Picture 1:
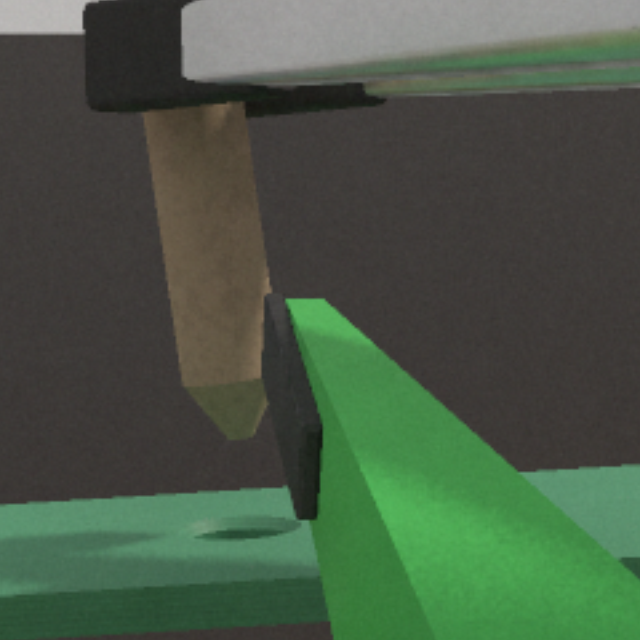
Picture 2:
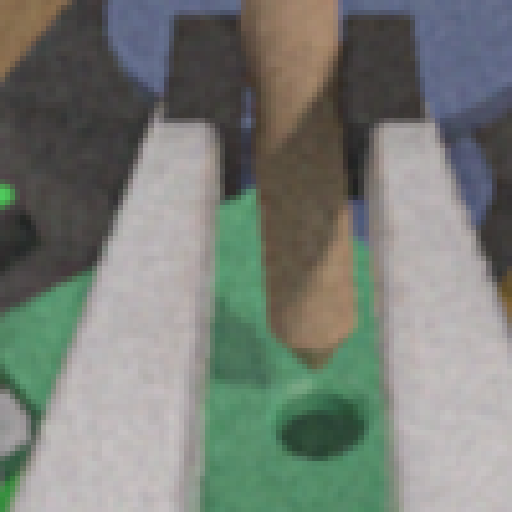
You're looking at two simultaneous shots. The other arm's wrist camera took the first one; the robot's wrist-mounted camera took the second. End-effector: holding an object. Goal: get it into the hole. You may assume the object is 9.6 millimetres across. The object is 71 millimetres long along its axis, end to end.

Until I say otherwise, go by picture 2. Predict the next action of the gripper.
Tilt the object's top 5 degrees nearer to the camera, pivoting on its lower end. Move the object 0.8 mm further from the camera. Then guide it straight in.
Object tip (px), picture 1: [240, 437]
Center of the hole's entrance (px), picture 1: [239, 527]
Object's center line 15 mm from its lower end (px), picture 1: [218, 282]
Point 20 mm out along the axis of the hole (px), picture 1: [227, 320]
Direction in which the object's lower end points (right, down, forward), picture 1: [0.15, 0.99, 0.07]
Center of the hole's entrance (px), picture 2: [318, 417]
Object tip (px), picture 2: [315, 363]
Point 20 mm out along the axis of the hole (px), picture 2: [311, 276]
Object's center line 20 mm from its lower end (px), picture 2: [303, 205]
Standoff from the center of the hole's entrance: 8.8 mm
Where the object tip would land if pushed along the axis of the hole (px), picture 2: [318, 423]
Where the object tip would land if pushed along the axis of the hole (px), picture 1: [246, 528]
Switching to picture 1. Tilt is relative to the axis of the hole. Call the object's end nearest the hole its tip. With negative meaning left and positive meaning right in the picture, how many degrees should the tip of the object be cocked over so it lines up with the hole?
-5°
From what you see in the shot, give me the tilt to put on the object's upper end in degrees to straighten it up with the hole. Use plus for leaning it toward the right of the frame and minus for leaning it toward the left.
5°
